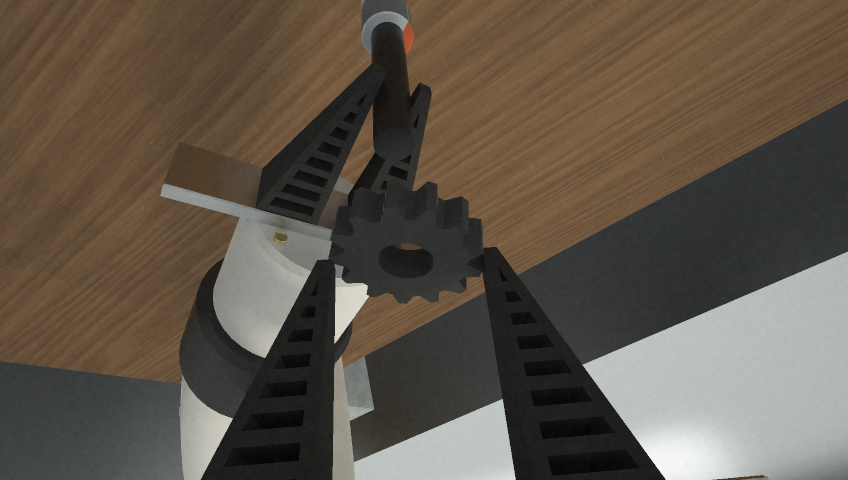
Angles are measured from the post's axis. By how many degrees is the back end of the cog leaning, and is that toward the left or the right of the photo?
8°, toward the left.

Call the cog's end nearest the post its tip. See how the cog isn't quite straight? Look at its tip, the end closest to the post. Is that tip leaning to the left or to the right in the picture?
Right

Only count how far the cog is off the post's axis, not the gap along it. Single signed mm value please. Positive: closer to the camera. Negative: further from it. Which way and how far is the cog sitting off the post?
-5

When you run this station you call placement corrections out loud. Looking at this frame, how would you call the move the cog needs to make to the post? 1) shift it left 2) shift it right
1
